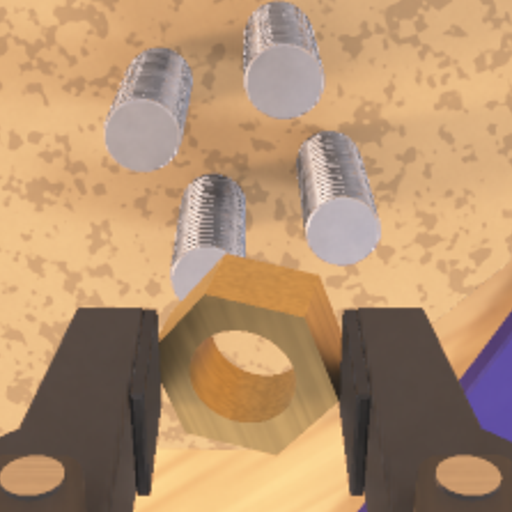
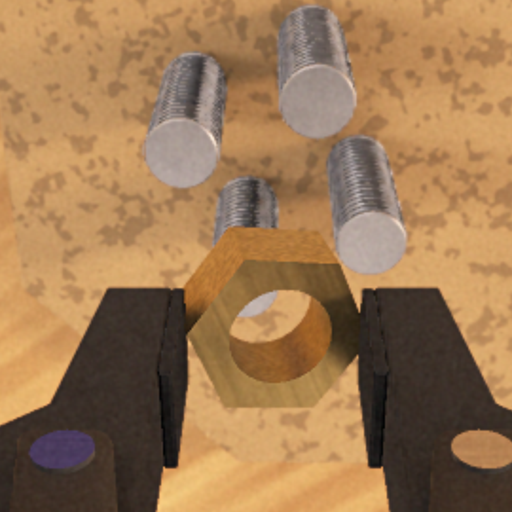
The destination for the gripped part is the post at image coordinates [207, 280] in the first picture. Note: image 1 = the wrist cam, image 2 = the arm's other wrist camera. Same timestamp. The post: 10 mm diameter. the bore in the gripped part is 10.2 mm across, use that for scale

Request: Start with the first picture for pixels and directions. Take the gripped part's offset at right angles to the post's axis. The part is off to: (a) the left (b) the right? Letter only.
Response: b
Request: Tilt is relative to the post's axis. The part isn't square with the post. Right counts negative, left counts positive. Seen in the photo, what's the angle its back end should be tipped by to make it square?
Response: -12°
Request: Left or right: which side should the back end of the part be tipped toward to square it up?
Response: Right
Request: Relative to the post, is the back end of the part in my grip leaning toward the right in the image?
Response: No
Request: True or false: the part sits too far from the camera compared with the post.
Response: False
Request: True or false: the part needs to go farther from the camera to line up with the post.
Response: True
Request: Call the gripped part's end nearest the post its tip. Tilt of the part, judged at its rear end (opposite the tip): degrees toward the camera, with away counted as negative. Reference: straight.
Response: -4°
